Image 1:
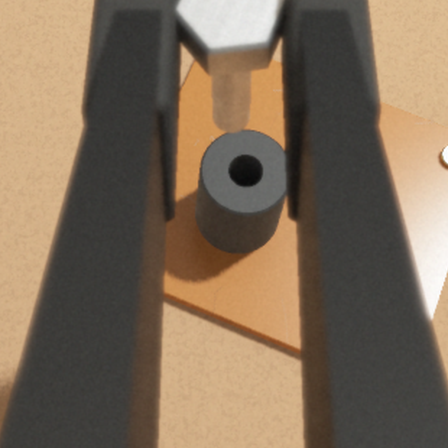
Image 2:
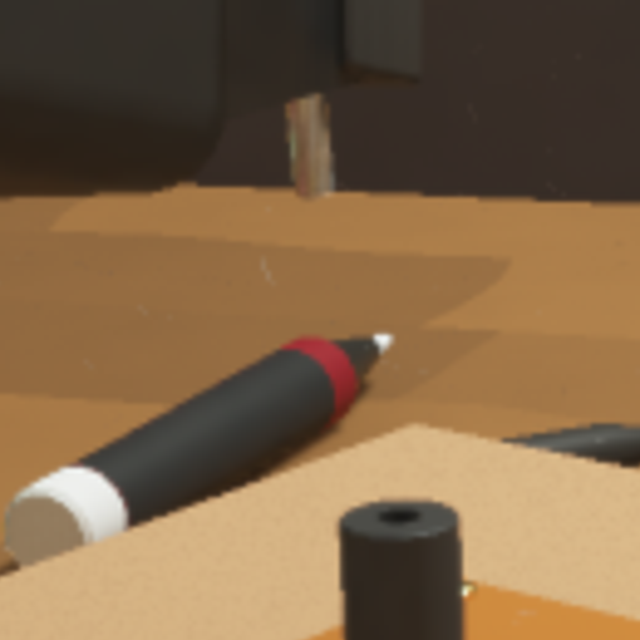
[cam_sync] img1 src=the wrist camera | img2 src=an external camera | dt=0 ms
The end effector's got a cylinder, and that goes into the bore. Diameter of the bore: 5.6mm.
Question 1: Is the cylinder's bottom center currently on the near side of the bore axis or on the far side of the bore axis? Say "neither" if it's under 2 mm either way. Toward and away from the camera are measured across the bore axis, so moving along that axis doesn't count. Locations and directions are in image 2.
Near side
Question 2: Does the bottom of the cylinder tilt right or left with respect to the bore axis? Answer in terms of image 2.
Right
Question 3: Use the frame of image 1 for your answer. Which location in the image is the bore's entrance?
(245, 170)
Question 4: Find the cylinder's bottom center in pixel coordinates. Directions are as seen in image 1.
(231, 117)
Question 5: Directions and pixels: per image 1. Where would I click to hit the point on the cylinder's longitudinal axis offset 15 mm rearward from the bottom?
(231, 63)
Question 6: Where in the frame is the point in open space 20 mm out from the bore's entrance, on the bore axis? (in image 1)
(256, 119)
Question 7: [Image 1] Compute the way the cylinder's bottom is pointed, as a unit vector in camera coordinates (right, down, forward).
[0.00, 0.48, 0.88]
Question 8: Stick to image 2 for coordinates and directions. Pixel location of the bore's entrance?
(398, 516)
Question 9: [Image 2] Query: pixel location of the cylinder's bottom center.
(315, 195)
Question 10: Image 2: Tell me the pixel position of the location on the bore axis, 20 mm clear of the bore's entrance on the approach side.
(391, 356)
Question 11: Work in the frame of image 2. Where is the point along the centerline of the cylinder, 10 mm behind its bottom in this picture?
(306, 111)
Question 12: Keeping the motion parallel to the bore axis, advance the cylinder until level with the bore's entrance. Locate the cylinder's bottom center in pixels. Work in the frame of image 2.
(332, 538)
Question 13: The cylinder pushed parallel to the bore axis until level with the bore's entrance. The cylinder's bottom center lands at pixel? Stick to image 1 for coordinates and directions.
(214, 226)
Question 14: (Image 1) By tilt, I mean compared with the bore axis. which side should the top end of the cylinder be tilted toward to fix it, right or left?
right
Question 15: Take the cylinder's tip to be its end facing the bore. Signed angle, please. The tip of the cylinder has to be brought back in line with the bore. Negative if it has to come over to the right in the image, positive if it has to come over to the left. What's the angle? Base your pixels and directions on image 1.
3.6°
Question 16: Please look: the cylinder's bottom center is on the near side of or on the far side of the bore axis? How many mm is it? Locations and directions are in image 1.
10.1 mm to the near side
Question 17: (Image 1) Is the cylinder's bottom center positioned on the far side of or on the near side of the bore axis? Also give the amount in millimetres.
10.1 mm to the near side
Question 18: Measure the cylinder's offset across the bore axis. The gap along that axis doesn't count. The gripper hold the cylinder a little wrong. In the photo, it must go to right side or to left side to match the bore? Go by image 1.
Right side
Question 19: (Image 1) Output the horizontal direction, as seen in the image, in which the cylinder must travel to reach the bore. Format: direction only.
right
